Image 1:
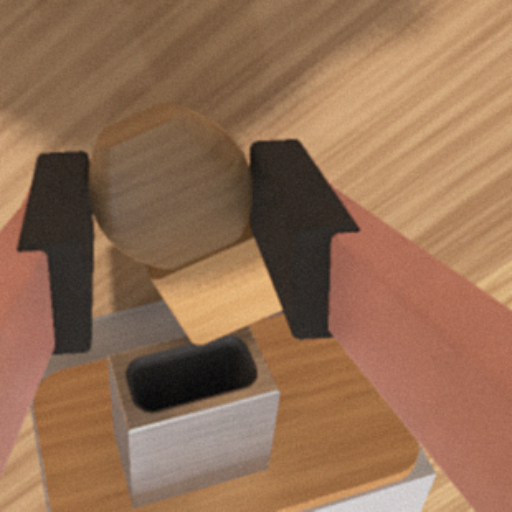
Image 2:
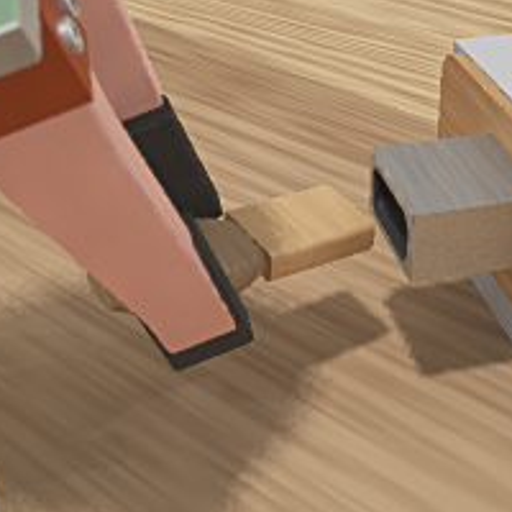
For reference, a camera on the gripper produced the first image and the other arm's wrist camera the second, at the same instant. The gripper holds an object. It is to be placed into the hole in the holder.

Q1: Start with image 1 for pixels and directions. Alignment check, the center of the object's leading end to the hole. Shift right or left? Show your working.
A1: Tip at (235, 312), hole at (191, 372)
Gap along the axis ≈ 6.1 mm
Pushed straight in, it lands at (234, 329)
Its miss has a component of 40.2 px right
Scale that way ≈ 4.67 px/mm
Offset = 40.2 / 4.67 = 8.6 mm
Answer: Left

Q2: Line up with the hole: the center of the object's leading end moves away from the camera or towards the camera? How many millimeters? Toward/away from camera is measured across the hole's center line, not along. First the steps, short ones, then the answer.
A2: Image 1: tip at (235, 312), hole at (191, 372)
Image 2: tip at (349, 216), hole at (388, 212)
Let g be the gap along the axis, d the offset away from image 1's camera, and s the offset to the right in image 1
s ≈ 8.6 mm
In image 1 it looks 12.8 mm out along the axis: 0.54 g + 0.84 d - 0.04 s = 12.8
In image 2 it looks 9.8 mm out along the axis: 0.96 g + 0.23 d + 0.15 s = 9.8
Solving: g = 6.0 mm, d = 11.8 mm
Answer: Towards, 11.8 mm

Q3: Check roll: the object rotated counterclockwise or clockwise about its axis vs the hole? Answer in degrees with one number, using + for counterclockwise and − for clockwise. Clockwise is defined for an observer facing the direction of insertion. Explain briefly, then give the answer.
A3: Across its tip, its midline runs from (191, 331) to (280, 292)
Matched to the hole, that would run from (191, 332) to (279, 291)
So it's rolled about 1° clockwise
Answer: -1

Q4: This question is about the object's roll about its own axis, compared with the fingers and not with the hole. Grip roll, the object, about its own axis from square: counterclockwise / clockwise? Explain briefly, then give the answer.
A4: Across its tip, its midline runs from (191, 331) to (280, 292)
Square in the fingers, that would run from (188, 322) to (283, 301)
So it's rolled about 12° counterclockwise
Answer: Counterclockwise

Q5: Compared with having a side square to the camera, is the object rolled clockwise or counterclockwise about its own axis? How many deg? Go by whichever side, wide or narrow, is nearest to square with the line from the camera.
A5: Clockwise, 5°

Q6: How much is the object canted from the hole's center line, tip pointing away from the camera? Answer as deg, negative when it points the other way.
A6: 11
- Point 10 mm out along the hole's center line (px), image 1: (192, 344)
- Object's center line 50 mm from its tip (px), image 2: (164, 269)
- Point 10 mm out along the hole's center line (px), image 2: (347, 218)
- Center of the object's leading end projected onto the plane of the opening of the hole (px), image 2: (372, 212)
